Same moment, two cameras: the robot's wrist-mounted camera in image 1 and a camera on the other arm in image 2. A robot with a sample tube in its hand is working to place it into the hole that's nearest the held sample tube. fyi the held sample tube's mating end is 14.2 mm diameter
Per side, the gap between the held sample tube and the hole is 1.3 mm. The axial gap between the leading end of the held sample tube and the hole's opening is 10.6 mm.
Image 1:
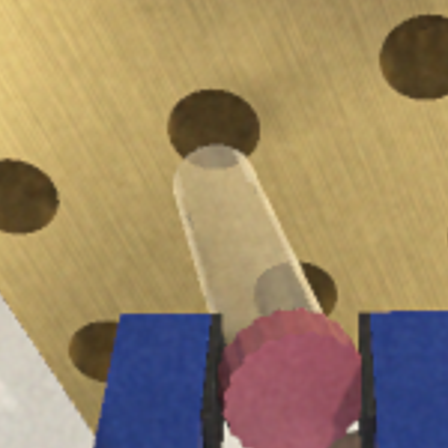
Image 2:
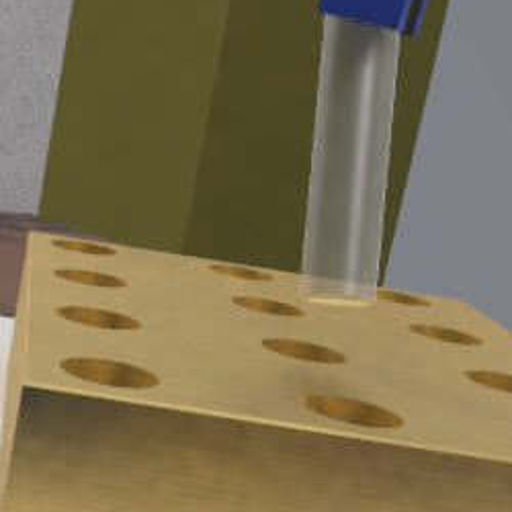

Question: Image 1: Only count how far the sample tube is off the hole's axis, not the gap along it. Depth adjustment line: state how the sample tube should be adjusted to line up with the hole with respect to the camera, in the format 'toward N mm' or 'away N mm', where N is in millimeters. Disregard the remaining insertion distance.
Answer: toward 4 mm

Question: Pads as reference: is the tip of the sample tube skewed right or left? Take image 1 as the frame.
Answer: Left

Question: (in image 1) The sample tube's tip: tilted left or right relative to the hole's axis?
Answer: Left

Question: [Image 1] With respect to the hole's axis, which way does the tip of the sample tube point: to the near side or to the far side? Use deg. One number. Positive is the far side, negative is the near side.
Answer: 11

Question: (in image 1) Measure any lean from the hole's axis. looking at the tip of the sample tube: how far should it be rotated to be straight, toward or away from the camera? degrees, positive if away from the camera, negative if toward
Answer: -11°

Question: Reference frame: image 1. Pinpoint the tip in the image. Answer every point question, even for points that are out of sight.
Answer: [213, 180]

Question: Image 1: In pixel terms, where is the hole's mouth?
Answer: [213, 129]

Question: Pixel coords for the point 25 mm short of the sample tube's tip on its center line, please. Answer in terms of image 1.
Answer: [237, 244]

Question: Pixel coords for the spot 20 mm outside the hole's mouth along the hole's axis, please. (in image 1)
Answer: [204, 190]

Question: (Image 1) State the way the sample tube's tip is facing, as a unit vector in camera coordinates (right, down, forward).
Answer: [-0.26, -0.34, 0.91]

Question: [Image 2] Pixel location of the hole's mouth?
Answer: [303, 350]

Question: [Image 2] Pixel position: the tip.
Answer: [336, 302]

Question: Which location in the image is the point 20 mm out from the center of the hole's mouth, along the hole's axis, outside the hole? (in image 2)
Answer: [325, 250]

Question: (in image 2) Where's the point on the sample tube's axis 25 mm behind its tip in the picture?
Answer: [348, 172]

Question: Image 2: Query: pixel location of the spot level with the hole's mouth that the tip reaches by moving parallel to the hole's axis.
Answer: [324, 355]

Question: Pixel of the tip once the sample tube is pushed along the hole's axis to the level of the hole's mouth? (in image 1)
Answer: [217, 149]

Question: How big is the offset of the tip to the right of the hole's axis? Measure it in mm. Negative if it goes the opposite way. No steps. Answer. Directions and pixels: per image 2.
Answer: 4

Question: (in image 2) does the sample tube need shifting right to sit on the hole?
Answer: no
